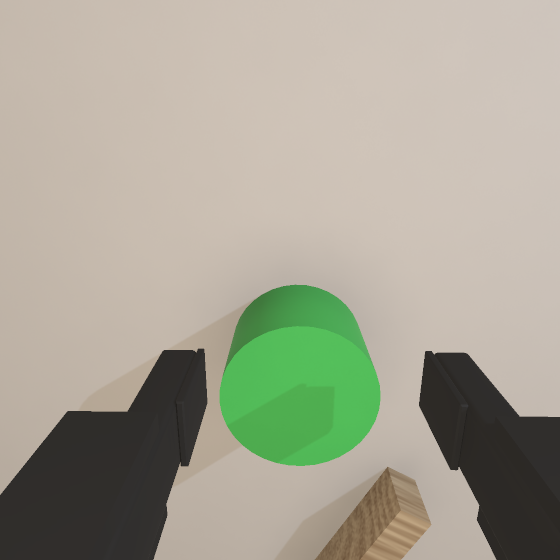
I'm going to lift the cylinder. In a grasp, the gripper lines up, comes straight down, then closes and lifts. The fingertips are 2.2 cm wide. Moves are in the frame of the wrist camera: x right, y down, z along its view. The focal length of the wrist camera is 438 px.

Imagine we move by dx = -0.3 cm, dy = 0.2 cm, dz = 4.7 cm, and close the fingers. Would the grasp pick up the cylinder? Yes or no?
Yes

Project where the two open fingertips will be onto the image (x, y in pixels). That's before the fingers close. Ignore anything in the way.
(217, 357) and (382, 359)
